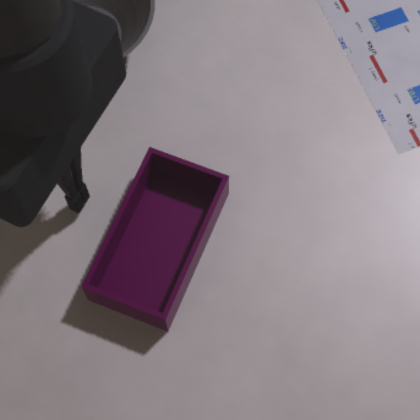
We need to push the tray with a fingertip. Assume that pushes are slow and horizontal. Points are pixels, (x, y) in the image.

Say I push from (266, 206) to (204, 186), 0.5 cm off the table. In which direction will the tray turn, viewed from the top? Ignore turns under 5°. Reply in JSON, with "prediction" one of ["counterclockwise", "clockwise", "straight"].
{"prediction": "counterclockwise"}
